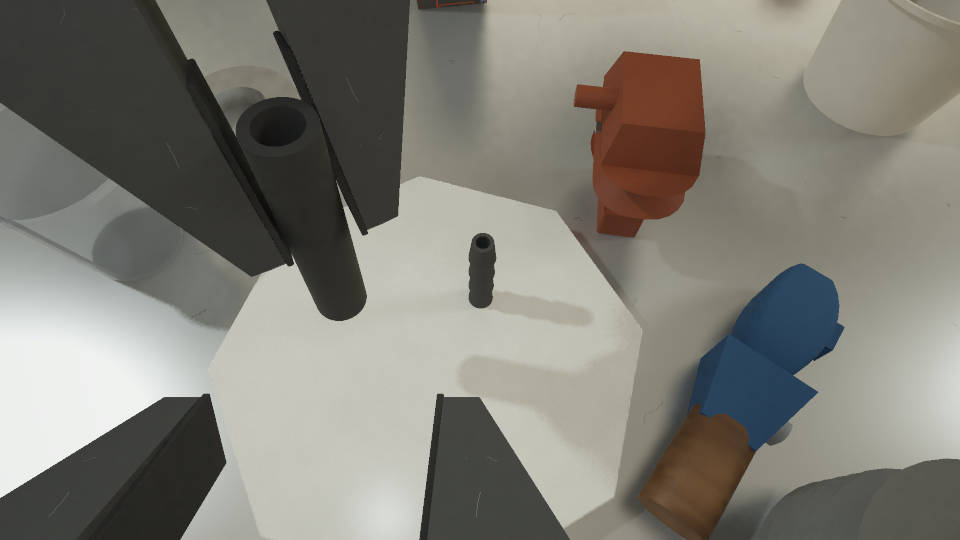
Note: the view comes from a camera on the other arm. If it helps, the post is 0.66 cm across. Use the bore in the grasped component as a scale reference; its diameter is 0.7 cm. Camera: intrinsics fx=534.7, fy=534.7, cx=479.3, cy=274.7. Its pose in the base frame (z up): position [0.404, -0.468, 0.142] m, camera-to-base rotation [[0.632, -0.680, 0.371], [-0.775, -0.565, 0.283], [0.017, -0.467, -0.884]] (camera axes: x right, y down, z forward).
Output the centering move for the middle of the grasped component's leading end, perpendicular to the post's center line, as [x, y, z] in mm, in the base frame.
[30.4, -13.2, 0.0]
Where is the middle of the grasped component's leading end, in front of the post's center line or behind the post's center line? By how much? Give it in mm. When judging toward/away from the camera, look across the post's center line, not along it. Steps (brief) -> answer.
Lower end at (341, 298), post at (482, 242)
Gap along the axis ≈ 2.0 mm
Pushed straight on, it lands at (343, 302)
Its miss has a component of 33.9 px toward the viewer
Scale that way ≈ 4.02 px/mm
Offset = 33.9 / 4.02 = 8.4 mm
So: 8.4 mm in front
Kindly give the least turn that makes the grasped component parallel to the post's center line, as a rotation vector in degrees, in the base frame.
[-1, -3, 0]
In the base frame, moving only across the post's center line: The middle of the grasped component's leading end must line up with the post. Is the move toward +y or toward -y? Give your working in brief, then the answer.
Move to the right ≈ 32.1 mm, along [0.79, -0.62, 0.00]
Move away from the viewer ≈ 8.4 mm, along [0.62, 0.79, 0.00]
y: 32.1 × -0.62 + 8.4 × 0.79 = -13.3 mm
So: -y
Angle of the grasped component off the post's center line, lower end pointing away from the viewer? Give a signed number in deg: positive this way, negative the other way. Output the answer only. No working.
-1
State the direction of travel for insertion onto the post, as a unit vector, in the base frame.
[0.00, 0.00, -1.00]
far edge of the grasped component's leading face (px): (339, 277)
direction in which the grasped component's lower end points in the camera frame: [-0.06, 0.49, 0.87]
